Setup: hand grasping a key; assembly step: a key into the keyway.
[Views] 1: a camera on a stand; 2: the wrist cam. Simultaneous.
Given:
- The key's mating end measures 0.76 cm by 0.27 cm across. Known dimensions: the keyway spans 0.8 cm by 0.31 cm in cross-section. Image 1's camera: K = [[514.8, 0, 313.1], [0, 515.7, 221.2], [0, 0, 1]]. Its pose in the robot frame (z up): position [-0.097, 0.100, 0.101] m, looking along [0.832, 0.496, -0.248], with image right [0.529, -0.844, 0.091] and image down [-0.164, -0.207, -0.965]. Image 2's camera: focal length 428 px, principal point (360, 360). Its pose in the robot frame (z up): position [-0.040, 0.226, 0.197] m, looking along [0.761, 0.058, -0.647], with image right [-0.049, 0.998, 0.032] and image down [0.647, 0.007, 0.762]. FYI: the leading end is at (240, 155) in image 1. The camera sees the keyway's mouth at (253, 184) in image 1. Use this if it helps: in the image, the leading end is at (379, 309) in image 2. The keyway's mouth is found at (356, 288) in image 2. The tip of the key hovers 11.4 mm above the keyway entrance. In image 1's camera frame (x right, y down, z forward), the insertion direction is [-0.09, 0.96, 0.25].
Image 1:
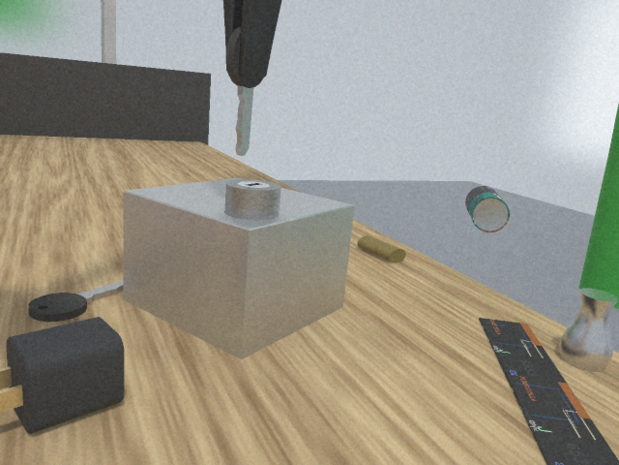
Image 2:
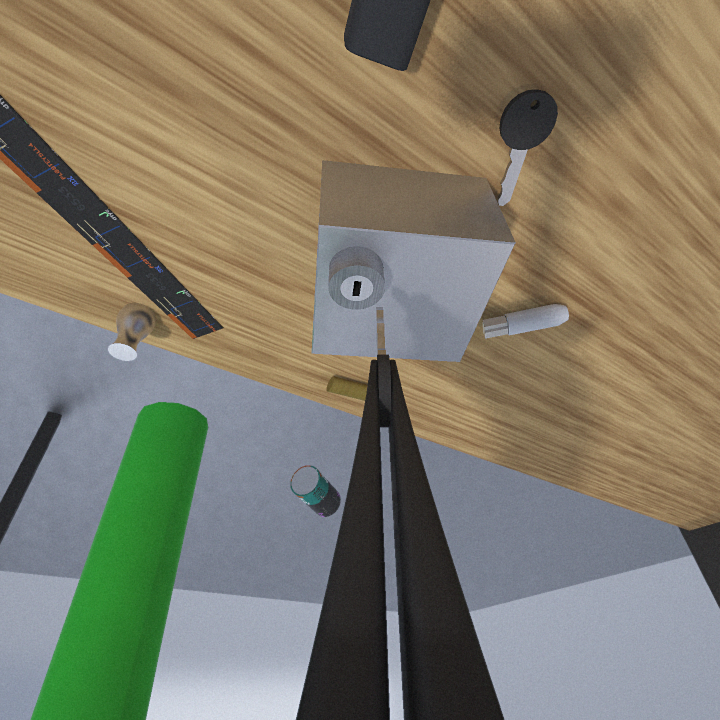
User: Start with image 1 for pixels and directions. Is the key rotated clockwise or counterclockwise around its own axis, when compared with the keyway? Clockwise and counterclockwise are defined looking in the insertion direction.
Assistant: Counterclockwise
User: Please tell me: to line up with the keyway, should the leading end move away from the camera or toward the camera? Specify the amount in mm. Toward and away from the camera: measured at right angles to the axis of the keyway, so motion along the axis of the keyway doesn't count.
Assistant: Toward, 6 mm
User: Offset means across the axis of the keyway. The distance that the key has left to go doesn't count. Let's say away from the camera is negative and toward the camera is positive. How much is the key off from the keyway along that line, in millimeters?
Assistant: -6 mm
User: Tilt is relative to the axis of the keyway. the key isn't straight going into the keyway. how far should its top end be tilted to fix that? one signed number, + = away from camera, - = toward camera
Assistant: +2°
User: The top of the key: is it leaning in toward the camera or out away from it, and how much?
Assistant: In toward the camera, 2 degrees
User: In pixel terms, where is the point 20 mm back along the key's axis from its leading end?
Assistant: (244, 108)
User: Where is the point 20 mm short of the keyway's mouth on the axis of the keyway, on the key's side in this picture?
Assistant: (256, 137)
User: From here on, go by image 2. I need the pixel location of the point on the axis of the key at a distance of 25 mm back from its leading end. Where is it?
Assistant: (381, 355)
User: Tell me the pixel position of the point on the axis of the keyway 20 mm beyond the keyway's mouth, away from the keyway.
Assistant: (358, 322)
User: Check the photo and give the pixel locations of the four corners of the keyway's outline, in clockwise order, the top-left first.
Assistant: (354, 280), (361, 281), (359, 296), (352, 295)
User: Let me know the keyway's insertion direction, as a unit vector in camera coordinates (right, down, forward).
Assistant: [-0.03, -0.76, 0.65]
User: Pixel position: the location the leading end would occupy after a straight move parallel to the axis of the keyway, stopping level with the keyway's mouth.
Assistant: (377, 290)
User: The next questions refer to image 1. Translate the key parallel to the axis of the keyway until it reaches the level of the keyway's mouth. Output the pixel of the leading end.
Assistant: (239, 181)
